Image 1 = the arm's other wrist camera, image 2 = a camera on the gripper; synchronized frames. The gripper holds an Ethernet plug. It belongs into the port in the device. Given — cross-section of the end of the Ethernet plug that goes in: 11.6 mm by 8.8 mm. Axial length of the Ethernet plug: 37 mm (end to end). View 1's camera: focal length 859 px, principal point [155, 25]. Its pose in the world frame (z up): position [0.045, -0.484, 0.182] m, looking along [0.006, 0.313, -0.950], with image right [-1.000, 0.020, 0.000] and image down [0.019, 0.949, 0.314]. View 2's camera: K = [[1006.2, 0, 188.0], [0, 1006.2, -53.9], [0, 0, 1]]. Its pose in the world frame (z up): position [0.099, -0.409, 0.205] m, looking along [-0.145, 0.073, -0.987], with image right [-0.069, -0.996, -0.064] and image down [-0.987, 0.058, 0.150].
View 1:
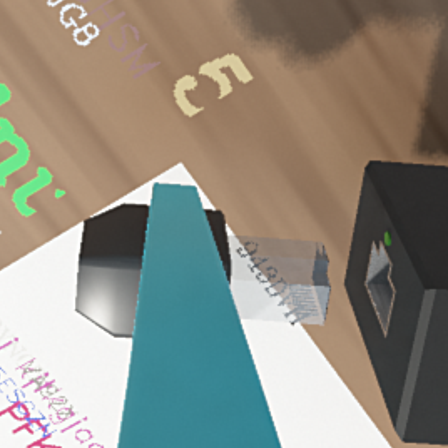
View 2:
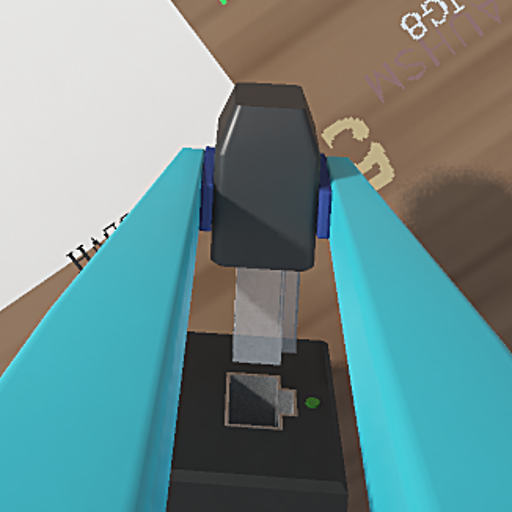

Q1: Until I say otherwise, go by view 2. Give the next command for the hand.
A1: It's lined up and straight, so push it straight in.
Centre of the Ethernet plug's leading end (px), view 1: [321, 282]
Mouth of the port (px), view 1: [379, 287]
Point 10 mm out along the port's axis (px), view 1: [314, 282]
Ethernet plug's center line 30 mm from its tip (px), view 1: [124, 267]
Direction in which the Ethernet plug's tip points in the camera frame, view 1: [1.00, 0.08, 0.03]
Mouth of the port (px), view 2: [253, 399]
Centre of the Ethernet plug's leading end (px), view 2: [256, 342]
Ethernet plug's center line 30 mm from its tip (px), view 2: [266, 142]
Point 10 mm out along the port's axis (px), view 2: [256, 335]
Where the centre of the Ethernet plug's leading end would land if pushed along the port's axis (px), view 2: [253, 399]
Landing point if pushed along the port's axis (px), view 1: [379, 286]
